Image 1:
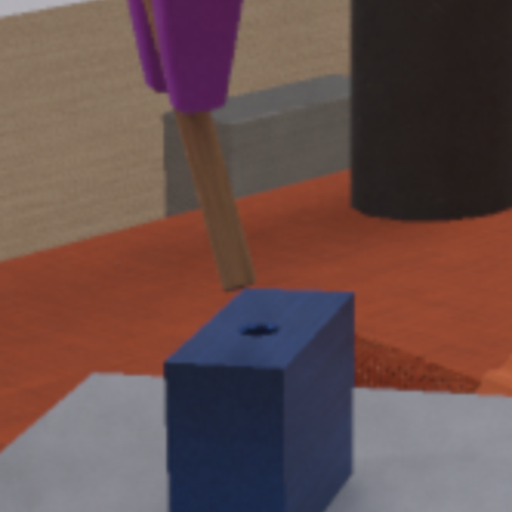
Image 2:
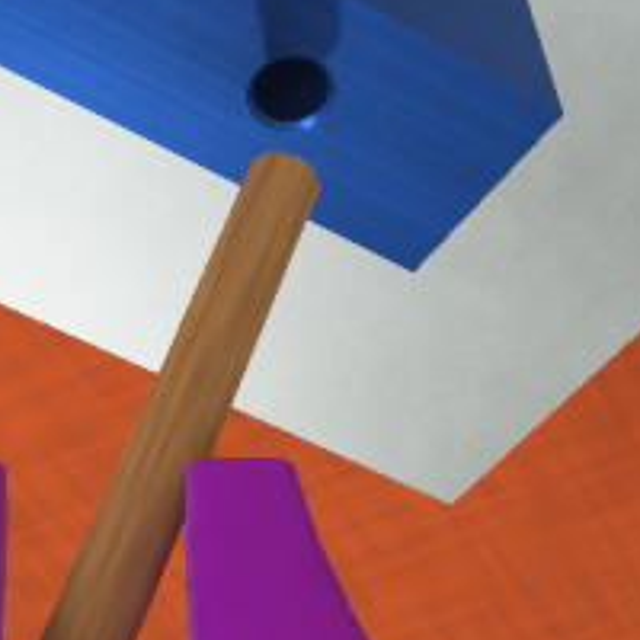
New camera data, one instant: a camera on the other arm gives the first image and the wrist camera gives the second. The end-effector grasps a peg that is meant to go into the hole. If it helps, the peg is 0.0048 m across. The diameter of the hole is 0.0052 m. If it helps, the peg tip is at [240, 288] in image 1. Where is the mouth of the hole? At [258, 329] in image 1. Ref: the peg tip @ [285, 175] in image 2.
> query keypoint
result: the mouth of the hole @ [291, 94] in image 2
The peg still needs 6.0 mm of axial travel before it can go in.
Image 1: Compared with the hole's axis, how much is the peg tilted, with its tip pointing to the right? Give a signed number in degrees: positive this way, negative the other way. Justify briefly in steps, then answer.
Tip at [240, 288]
20 mm back along its center line: [202, 146]
If it were straight, that would be at [238, 142]
The difference has a component of 36.9 px to the left
At about 7.38 px/mm, that's 36.9 / 7.38 = 5.0 mm
Its back end leans asin(5.0 / 20) = 14° that way, so its tip points to the right
Answer: +14
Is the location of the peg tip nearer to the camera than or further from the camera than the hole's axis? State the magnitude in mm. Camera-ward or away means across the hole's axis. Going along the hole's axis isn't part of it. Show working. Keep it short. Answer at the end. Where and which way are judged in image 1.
Image 1: tip at [240, 288], hole at [258, 329]
Image 2: tip at [285, 175], hole at [291, 94]
Let g be the gap along the axis, d the offset away from image 1's camera, and s the offset to the right in image 1
s ≈ -2.4 mm
In image 1 it looks 5.8 mm out along the axis: 0.96 g + 0.28 d = 5.8
In image 2 it looks -1.0 mm across the axis (right is positive): -0.91 d + 0.41 s = -1.0
Solving: g = 6.0 mm, d = 0.0 mm
Answer: 0.0 mm
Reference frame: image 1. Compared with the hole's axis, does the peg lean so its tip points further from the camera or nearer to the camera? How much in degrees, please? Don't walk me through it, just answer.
18° nearer
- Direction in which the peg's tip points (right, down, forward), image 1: [0.28, 0.96, 0.09]
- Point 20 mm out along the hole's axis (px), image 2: [315, 287]
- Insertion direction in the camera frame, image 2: [0.01, -0.67, 0.74]
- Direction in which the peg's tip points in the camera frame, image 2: [0.36, -0.74, 0.57]
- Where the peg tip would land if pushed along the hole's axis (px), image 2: [279, 122]
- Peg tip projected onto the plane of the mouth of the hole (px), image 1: [241, 330]
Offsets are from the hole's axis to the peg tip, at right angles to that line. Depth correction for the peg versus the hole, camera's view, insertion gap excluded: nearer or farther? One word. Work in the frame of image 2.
nearer
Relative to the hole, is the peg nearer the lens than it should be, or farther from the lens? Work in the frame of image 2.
Farther
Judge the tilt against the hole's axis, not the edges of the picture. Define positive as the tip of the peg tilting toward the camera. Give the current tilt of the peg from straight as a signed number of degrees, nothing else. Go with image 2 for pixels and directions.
7
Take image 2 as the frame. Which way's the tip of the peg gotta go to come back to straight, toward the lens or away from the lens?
Away
